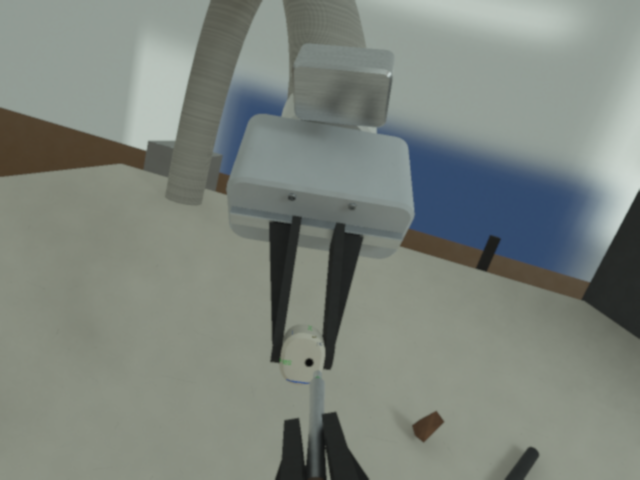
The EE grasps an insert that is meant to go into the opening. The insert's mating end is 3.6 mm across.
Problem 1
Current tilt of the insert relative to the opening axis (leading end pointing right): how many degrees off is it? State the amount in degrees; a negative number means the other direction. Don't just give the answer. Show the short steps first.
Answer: Leading end at (317, 374)
50 mm back along its center line: (316, 461)
If it were straight, that would be at (326, 447)
The difference has a component of 11.3 px left
At about 3.58 px/mm, that's 11.3 / 3.58 = 3.2 mm
Its back end leans asin(3.2 / 50) = 4° that way, so its leading end points right
Answer: 4
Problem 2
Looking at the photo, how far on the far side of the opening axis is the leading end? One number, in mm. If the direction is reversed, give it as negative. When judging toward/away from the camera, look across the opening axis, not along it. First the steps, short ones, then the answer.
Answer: Leading end at (317, 374), opening at (309, 362)
Gap along the axis ≈ 11.8 mm
Pushed straight in, it lands at (316, 363)
Its miss has a component of 1.3 px farther from the camera
Scale that way ≈ 2.21 px/mm
Offset = 1.3 / 2.21 = 0.6 mm
Answer: 0.6
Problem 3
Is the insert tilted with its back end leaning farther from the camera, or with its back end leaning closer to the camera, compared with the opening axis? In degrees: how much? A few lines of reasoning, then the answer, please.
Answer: If it were straight, the insert would be seen about 23° from end-on
It's seen about 27° from end-on
Its back end leans 27 - 23 = 4° farther from the camera, so its leading end points closer to the camera
Answer: 4° farther
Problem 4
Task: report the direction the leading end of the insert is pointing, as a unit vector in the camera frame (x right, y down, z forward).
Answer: [0.00, -0.14, 0.99]
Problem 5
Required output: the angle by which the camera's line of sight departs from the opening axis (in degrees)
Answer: 21
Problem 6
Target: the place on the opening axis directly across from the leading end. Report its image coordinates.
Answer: (309, 373)
